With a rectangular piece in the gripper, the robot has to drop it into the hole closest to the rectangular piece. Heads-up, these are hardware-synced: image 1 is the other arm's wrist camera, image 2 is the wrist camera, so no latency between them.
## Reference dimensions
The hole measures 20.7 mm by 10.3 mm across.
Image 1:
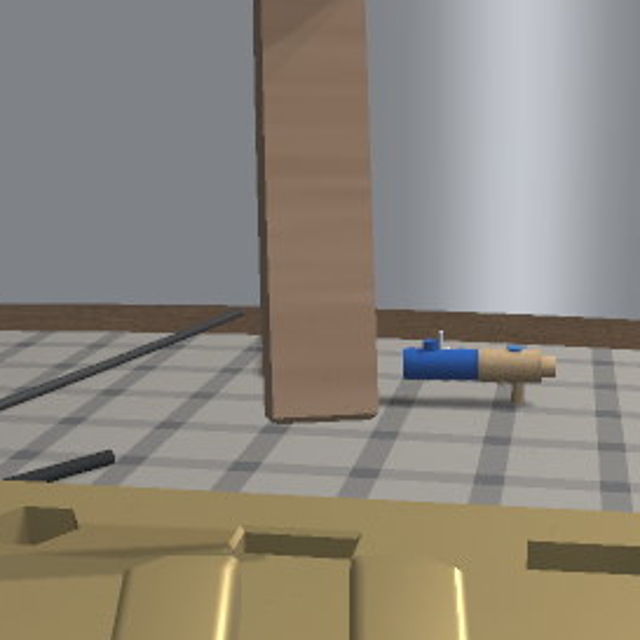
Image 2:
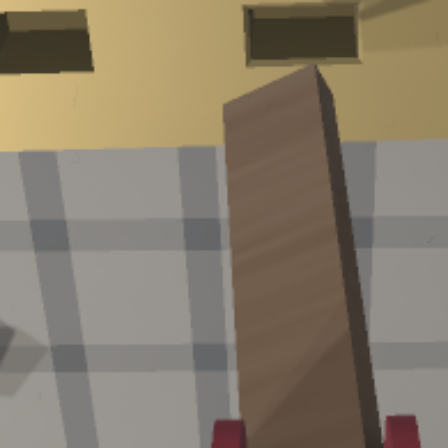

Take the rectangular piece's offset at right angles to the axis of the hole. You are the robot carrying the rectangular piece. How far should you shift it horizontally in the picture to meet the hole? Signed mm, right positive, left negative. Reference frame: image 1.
-5.3 mm

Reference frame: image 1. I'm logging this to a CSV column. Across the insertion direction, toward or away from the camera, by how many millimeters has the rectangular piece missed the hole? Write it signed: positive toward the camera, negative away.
-1.3

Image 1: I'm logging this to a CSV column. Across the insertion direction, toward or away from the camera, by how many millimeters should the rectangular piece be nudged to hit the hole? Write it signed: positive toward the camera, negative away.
1.3

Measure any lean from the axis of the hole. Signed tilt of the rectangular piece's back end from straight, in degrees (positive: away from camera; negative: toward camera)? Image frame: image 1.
+14°
